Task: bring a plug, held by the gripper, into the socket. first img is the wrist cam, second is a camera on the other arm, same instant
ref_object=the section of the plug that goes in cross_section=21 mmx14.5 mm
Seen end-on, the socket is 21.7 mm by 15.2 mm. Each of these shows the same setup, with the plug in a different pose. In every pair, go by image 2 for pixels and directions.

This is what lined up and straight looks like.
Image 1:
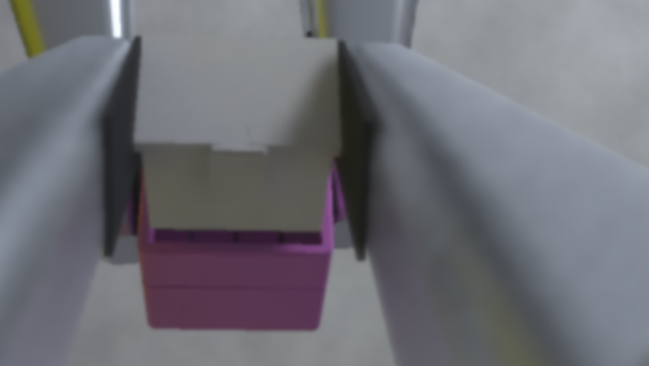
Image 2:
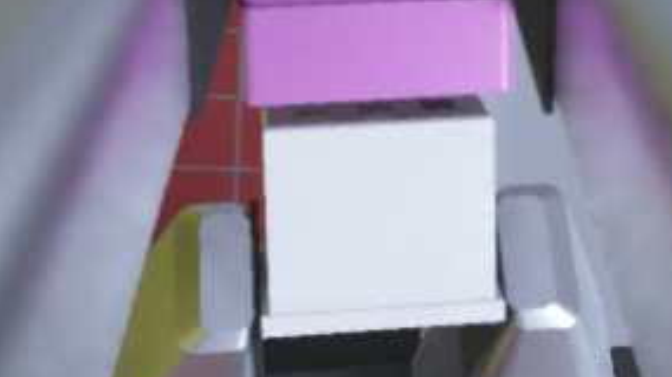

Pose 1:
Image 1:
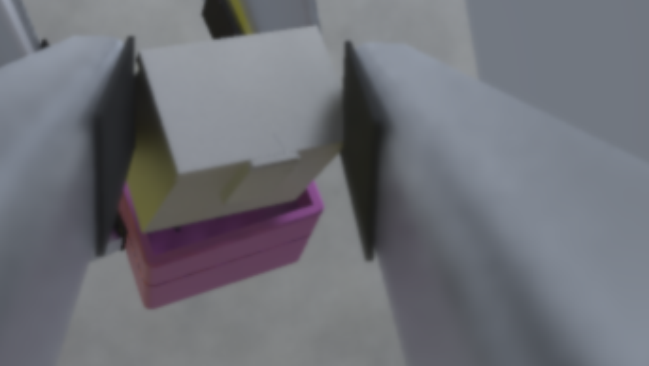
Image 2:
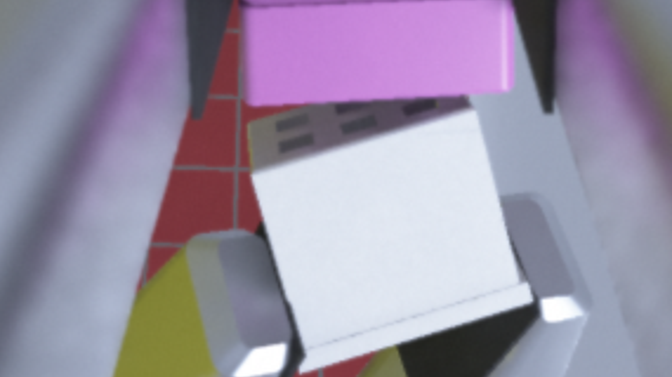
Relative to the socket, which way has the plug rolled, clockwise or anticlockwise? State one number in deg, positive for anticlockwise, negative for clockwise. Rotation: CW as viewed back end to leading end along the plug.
-1
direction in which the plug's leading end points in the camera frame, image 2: [-0.25, -0.95, -0.18]

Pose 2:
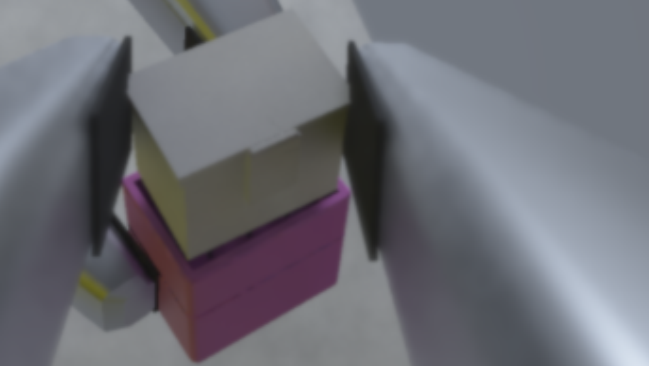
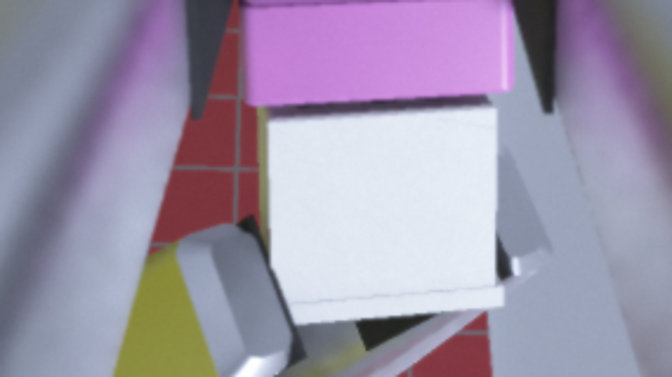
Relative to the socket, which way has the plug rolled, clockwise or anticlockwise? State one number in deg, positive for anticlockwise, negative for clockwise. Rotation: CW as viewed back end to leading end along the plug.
-3
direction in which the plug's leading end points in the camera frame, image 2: [-0.01, -0.98, -0.18]
